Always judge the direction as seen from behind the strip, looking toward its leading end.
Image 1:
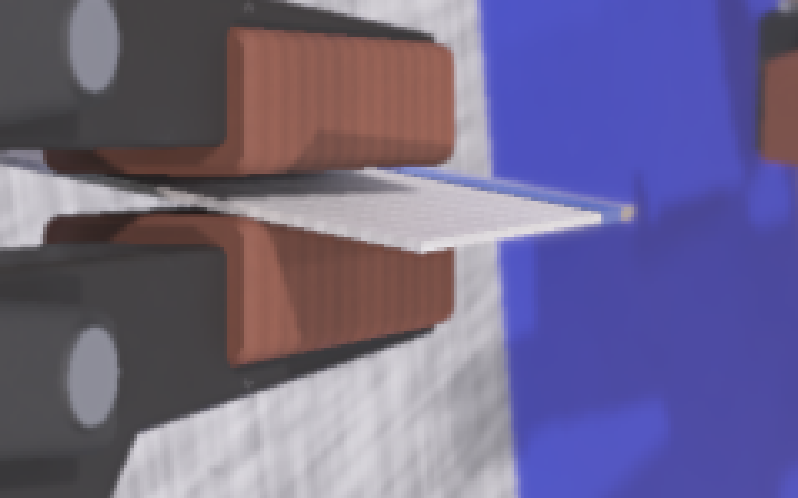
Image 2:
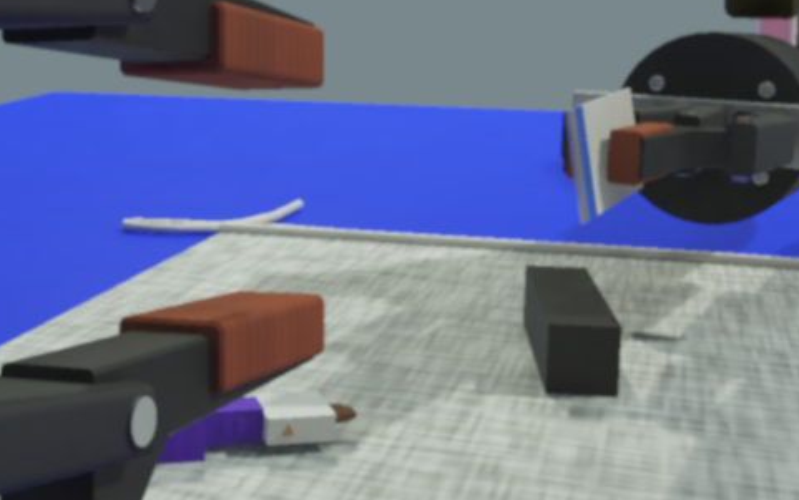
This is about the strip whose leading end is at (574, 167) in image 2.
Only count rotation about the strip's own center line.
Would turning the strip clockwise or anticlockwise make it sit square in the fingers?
anticlockwise
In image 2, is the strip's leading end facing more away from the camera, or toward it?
toward
